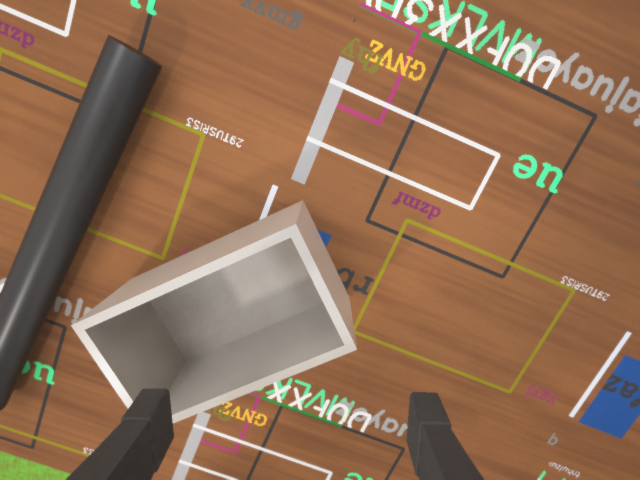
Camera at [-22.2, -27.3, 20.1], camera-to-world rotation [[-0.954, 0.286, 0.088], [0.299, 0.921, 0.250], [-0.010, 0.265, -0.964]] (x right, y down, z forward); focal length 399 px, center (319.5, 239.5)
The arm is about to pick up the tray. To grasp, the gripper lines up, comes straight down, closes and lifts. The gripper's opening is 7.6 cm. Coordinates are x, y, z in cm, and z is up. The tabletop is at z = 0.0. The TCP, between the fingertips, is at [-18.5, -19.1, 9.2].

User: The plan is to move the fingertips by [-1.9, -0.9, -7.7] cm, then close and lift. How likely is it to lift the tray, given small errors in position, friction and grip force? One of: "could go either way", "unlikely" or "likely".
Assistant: likely

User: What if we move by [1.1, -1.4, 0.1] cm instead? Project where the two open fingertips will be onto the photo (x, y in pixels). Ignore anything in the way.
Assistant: [121, 388] and [363, 391]

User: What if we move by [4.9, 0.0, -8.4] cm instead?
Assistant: [145, 329] and [287, 331]
